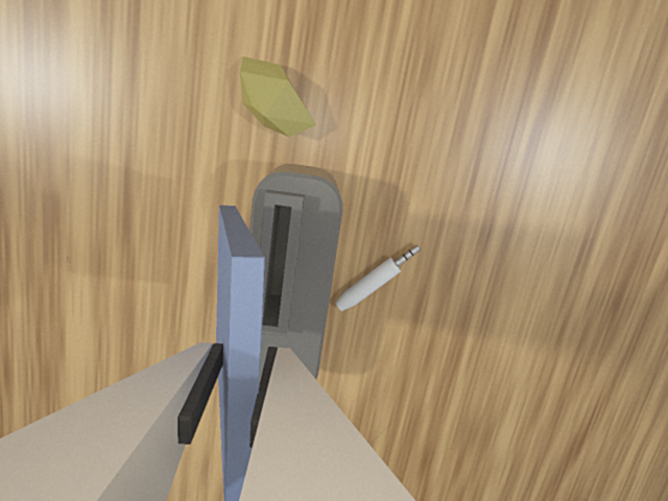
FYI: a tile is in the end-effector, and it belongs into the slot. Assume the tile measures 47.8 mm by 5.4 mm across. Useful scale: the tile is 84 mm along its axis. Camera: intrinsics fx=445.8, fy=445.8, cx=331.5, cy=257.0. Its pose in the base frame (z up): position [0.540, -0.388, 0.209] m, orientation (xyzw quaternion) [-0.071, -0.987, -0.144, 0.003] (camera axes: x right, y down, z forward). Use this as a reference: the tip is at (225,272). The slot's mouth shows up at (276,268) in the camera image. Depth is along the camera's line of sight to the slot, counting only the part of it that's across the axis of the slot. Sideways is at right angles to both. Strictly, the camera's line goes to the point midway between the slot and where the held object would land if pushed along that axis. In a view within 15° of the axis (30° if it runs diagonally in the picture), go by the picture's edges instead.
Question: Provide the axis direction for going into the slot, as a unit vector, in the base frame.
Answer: [0.00, 0.00, -1.00]

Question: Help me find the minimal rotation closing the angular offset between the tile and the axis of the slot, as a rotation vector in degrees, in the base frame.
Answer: [-2, 14, 0]

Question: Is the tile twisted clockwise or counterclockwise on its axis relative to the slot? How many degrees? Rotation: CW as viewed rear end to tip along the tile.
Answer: Counterclockwise, 3 deg

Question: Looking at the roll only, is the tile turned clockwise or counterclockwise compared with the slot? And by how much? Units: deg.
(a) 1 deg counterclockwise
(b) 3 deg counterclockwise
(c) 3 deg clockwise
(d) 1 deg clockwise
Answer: b

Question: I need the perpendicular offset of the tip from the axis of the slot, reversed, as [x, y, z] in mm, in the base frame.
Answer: [-16.3, 4.7, 0.0]

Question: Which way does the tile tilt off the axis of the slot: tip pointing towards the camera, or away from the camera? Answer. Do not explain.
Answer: Away

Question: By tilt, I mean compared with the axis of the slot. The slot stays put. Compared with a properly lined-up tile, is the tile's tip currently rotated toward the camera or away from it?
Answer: The tip is rotated 10° away from the camera.

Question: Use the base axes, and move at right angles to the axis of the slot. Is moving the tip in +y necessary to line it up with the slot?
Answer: Yes

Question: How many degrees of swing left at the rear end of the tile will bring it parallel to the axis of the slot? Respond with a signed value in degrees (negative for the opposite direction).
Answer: 11

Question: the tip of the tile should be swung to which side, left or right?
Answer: right
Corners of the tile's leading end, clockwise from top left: (219,204), (235,205), (231,336), (216,336)
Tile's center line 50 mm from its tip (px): (233,322)
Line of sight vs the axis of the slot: 19 deg
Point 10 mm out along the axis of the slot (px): (273,276)
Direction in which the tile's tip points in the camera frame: [-0.26, -0.21, 0.94]
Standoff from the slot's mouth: 12.2 mm
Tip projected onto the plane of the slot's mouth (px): (231,262)
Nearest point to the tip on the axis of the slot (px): (273,278)
